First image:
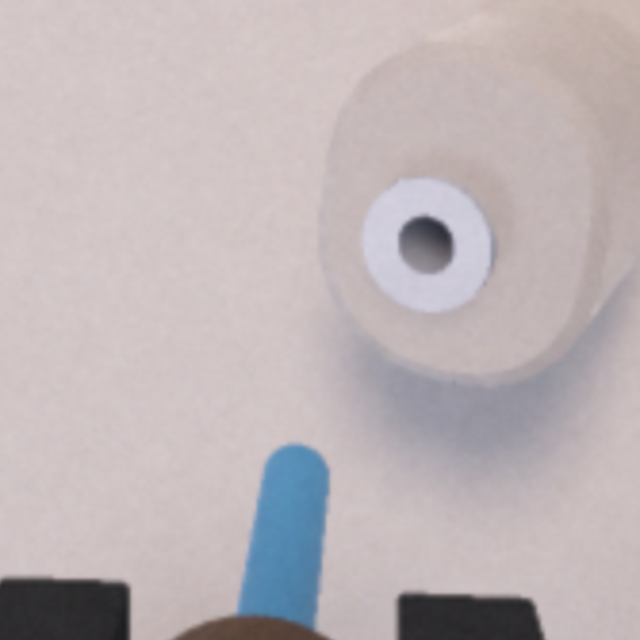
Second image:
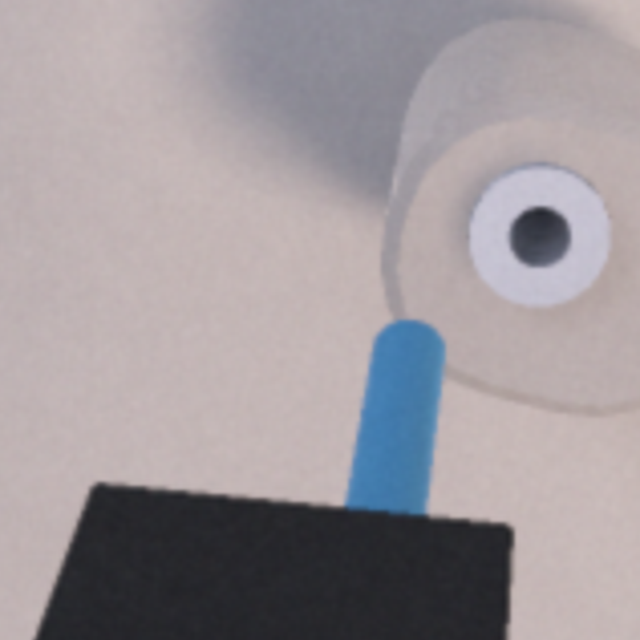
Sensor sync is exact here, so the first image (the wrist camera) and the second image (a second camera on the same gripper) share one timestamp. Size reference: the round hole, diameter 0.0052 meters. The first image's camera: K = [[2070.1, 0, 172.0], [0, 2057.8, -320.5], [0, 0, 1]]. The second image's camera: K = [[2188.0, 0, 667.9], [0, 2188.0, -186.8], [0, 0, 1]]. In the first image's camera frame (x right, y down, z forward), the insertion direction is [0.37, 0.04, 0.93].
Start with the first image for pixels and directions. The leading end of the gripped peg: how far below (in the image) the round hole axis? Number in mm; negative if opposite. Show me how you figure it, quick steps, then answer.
Tip at (296, 477), round hole at (426, 245)
Gap along the axis ≈ 34.1 mm
Pushed straight in, it lands at (418, 353)
Its miss has a component of 109.4 px down in the image
Scale that way ≈ 11.44 px/mm
Offset = 109.4 / 11.44 = 9.6 mm
Answer: 9.6

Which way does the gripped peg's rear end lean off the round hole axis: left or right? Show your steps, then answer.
Tip at (296, 477)
20 mm back along its center line: (280, 590)
If it were straight, that would be at (197, 577)
The difference has a component of 79.7 px right
At about 15.03 px/mm, that's 79.7 / 15.03 = 5.3 mm
Its rear end leans asin(5.3 / 20) = 15° that way, so its tip points left
Answer: Right

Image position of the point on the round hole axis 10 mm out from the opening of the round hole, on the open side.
(395, 270)

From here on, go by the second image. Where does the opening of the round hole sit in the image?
(540, 237)

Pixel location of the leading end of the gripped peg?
(409, 351)

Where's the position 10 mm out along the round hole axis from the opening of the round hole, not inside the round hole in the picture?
(542, 272)

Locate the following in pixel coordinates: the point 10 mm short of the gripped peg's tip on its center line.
(395, 442)

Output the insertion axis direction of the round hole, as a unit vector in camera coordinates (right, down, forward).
[-0.08, -0.08, 0.99]

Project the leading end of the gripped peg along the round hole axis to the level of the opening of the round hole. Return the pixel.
(425, 215)

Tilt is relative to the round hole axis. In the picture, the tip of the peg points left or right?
right

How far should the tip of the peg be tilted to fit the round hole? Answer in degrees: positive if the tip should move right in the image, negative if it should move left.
-2°
